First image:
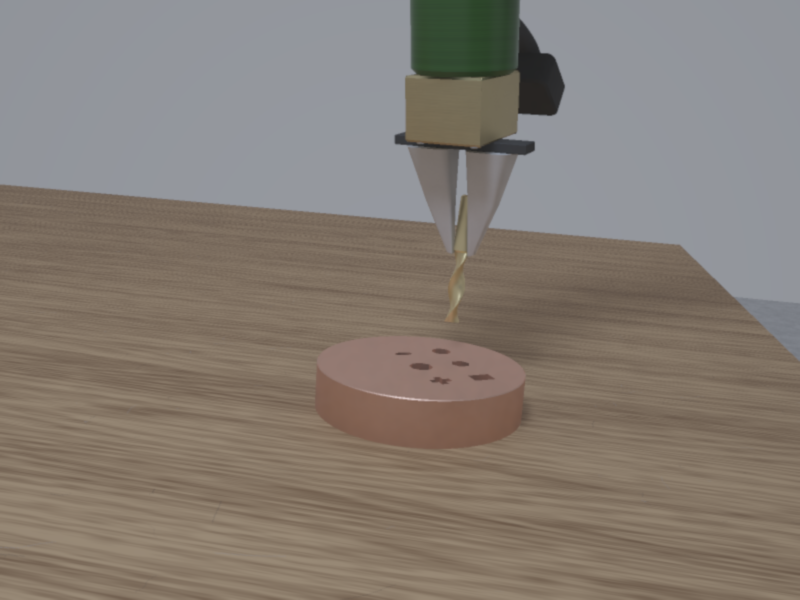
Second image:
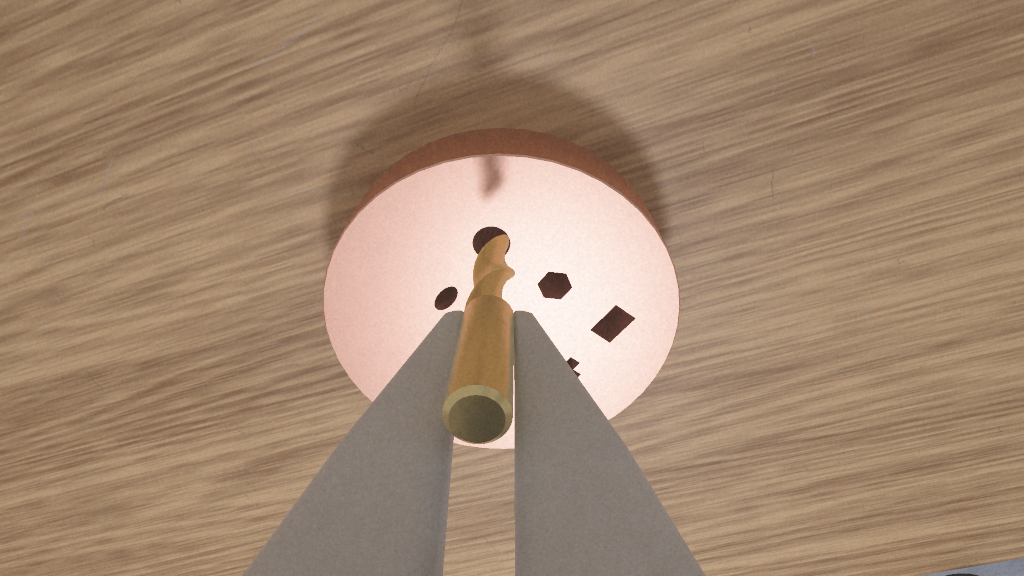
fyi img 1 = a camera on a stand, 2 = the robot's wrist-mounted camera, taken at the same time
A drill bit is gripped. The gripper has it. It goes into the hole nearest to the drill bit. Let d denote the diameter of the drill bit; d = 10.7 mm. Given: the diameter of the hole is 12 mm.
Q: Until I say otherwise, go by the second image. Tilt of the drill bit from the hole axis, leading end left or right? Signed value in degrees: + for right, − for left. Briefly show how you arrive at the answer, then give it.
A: Leading end at (496, 250)
50 mm back along its center line: (487, 329)
If it were straight, that would be at (491, 364)
The difference has a component of 5.7 px left
At about 4.96 px/mm, that's 5.7 / 4.96 = 1.1 mm
Its back end leans asin(1.1 / 50) = 1° that way, so its leading end points right
=> 1
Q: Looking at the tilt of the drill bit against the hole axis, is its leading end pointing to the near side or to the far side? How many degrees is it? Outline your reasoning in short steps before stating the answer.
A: If it were straight, the drill bit would be seen about 28° from end-on
It's seen about 19° from end-on
Its back end leans 28 - 19 = 9° to the near side, so its leading end points to the far side
=> 9° to the far side
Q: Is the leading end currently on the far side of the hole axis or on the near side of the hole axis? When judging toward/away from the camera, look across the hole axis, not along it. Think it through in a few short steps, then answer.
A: The second image: leading end at (496, 250), hole at (491, 243)
The first image: leading end at (451, 321), hole at (441, 351)
Let g be the gap along the axis, d the offset away from the second image's camera, and s the offset to the right in the second image
s ≈ 1.7 mm
In the second image it looks 1.7 mm out along the axis: 0.46 g + 0.89 d - 0.01 s = 1.7
In the first image it looks 19.0 mm out along the axis: 0.96 g - 0.24 d - 0.14 s = 19.0
Solving: g = 18.2 mm, d = -7.5 mm
=> Near side
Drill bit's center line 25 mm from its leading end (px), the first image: (457, 282)
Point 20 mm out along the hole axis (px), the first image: (443, 320)
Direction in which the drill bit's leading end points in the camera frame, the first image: [-0.13, 0.99, 0.07]
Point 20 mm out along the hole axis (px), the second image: (489, 275)
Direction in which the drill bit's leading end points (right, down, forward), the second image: [0.01, -0.38, 0.92]
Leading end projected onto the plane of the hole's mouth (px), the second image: (498, 222)
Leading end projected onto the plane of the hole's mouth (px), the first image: (449, 349)
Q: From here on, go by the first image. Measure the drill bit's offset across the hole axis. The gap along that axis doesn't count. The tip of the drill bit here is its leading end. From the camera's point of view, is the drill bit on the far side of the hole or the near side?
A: The far side
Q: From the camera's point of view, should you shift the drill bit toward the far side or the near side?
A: The near side
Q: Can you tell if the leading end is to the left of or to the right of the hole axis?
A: Right
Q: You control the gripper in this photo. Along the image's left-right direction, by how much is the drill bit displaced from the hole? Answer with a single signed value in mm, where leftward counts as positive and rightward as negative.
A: -5.1 mm
